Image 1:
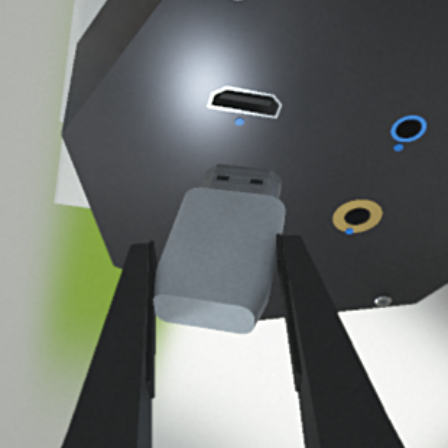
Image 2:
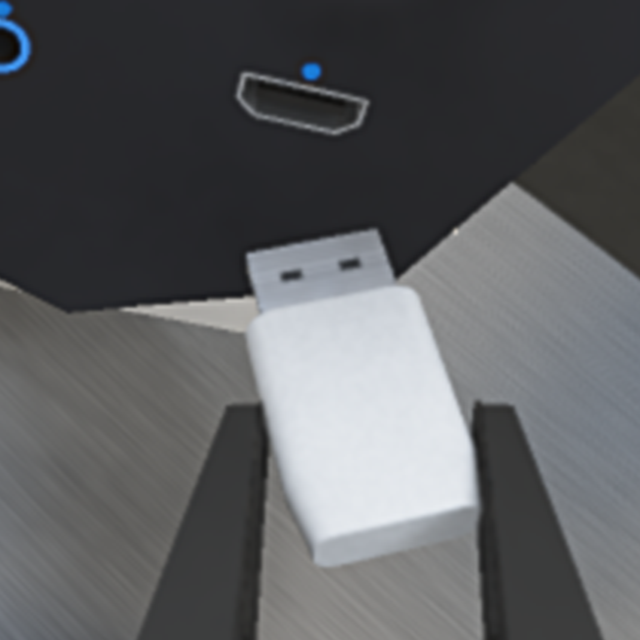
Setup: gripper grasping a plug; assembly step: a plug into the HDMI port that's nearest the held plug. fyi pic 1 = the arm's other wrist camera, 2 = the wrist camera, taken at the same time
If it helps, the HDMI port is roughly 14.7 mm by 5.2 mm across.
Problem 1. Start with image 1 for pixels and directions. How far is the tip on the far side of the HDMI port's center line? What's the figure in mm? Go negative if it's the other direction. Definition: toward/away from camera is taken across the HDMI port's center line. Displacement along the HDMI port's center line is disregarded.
-2
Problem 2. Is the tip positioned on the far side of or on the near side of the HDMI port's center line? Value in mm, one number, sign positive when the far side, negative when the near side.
-2
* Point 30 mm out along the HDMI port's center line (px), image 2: (286, 276)
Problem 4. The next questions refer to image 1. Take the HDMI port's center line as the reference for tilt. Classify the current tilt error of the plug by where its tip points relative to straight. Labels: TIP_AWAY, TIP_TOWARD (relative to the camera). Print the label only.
TIP_AWAY
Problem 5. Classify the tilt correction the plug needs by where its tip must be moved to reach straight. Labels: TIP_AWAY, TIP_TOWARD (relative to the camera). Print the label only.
TIP_TOWARD
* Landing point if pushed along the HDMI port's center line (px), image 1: (235, 95)
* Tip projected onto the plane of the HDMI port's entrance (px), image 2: (319, 118)
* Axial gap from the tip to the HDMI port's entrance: 24 mm
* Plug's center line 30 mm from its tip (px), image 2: (385, 496)
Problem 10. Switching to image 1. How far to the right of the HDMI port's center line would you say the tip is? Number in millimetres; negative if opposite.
-2
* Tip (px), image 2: (312, 253)
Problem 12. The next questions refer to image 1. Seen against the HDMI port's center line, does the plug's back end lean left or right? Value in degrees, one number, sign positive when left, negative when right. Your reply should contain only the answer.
14
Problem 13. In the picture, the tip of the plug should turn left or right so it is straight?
left
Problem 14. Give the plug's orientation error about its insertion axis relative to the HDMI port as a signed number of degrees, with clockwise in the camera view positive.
-17°
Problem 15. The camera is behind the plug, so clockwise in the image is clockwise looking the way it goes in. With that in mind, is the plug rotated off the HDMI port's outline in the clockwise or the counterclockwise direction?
It's rotated off in the counterclockwise direction.
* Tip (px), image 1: (244, 175)
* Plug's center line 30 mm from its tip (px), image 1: (209, 293)
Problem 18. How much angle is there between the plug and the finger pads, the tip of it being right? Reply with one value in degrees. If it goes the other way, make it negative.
15
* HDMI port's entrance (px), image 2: (300, 105)
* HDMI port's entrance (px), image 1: (246, 101)
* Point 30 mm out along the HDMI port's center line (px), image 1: (259, 203)
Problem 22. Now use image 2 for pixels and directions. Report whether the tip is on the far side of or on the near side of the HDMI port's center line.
Far side
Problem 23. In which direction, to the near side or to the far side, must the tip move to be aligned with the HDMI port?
Near side
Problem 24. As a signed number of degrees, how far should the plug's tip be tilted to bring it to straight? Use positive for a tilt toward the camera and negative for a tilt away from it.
-5°
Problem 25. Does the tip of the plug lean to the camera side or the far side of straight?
It leans to the camera side, by 5°.
